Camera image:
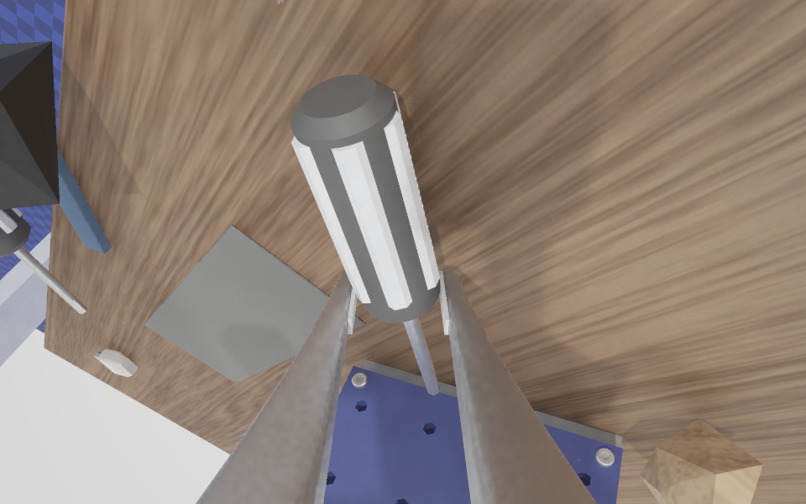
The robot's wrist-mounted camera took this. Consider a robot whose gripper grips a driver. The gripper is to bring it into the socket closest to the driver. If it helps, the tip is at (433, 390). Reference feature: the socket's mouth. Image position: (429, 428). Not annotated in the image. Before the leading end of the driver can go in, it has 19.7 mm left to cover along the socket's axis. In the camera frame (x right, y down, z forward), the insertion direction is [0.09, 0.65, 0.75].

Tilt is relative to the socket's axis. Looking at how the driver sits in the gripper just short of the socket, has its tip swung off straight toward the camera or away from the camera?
Its tip has swung 4° toward the camera.

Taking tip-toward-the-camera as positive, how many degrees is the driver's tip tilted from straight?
4 degrees

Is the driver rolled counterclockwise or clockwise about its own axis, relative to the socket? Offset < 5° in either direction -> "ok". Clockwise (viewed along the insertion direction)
counterclockwise

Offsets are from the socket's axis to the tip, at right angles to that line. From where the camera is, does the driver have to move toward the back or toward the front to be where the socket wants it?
front

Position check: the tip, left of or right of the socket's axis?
right

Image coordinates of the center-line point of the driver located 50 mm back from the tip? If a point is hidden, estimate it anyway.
(404, 300)

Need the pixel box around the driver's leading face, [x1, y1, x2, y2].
[428, 384, 439, 395]

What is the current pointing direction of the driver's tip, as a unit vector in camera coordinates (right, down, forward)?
[0.21, 0.69, 0.70]

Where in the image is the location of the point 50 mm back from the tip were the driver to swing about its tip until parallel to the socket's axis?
(425, 307)

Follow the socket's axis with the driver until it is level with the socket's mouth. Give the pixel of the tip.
(436, 414)
